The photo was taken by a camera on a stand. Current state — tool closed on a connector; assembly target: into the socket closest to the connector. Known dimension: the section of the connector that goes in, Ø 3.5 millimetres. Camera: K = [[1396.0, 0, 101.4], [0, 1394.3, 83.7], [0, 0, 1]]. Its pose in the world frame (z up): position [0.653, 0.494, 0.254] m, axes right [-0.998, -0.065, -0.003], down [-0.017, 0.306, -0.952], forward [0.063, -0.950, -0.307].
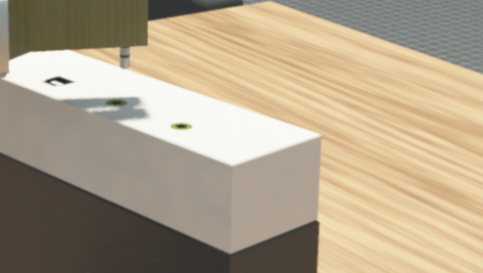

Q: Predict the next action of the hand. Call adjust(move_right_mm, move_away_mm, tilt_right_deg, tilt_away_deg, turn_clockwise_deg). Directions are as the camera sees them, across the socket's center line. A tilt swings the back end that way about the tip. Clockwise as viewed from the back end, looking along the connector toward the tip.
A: adjust(-2.7, -1.6, 0, 0, 0)
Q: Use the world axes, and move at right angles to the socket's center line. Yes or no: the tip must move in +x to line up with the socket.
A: yes
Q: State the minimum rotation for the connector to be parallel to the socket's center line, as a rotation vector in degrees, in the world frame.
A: [0, 0, 0]
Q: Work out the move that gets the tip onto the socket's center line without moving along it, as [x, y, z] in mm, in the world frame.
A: [2.7, 1.7, 0.0]
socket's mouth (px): (116,102)
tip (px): (124,68)
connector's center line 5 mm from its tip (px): (124,54)
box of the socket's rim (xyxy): [111, 101, 122, 104]
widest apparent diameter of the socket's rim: 11 px
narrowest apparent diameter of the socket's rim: 4 px
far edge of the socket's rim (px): (116,101)
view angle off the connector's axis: 73°
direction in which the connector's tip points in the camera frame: [0.00, 0.95, 0.31]
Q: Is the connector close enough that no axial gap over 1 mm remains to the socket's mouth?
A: no
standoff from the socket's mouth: 11.9 mm
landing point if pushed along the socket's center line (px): (124,101)
